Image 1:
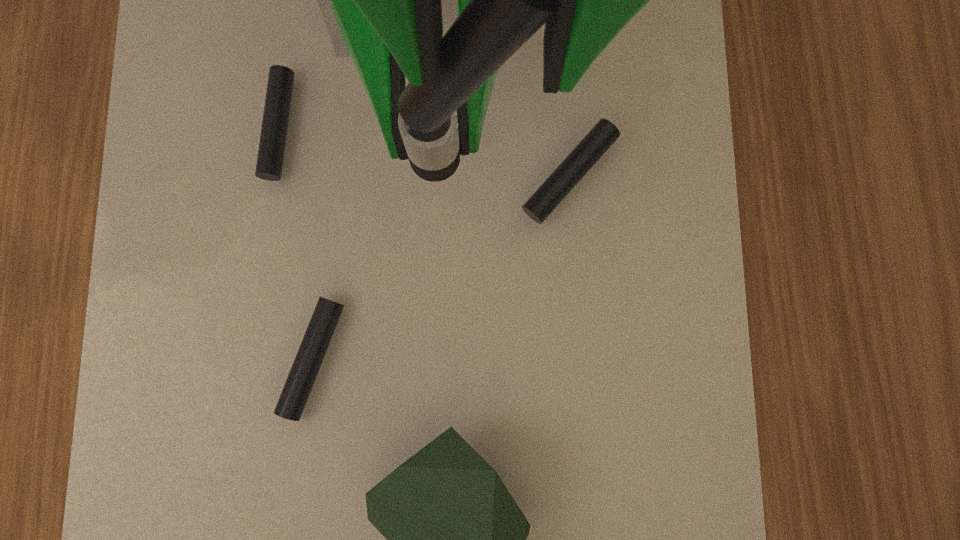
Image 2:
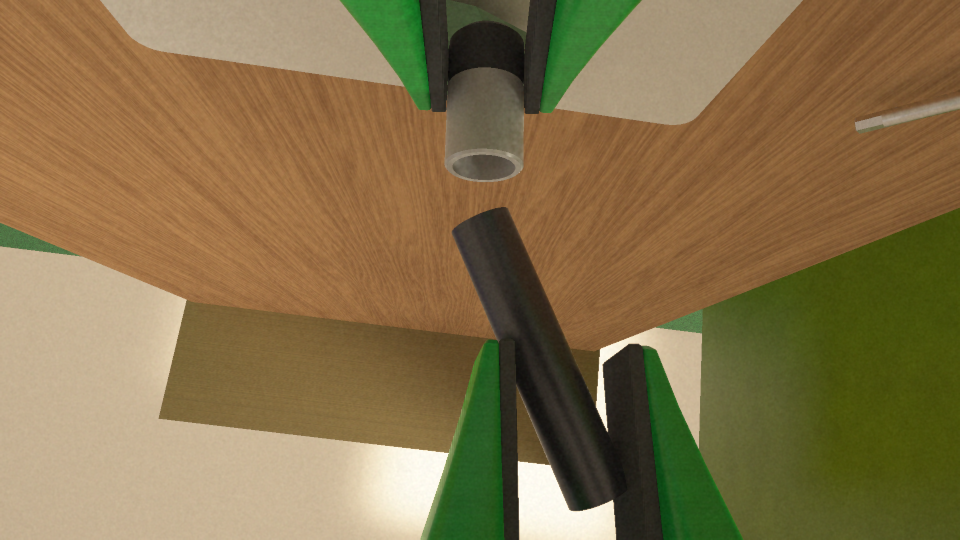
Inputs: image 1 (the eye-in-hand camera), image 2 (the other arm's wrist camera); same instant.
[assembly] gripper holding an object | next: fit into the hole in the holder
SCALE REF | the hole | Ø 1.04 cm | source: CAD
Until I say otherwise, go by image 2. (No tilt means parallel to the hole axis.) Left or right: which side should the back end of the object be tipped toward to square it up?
Left
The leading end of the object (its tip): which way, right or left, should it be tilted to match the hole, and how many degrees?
Right, 24.2°
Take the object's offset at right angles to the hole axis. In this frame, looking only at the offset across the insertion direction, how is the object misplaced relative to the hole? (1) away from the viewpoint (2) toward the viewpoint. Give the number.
1
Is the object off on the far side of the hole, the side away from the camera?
Yes
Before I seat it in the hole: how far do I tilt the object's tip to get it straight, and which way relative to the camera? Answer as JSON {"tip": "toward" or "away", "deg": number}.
{"tip": "away", "deg": 3.8}
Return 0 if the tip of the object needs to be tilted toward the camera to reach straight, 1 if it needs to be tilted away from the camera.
1
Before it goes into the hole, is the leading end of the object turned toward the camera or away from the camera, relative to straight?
toward
